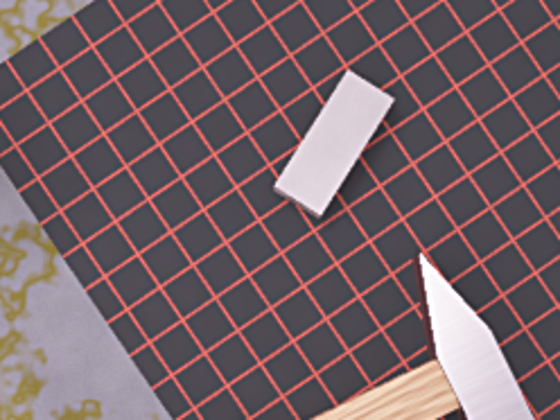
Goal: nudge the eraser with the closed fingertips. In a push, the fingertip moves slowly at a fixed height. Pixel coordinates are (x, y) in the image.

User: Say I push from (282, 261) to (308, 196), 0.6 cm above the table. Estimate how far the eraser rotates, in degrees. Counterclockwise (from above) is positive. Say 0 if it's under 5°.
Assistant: 0
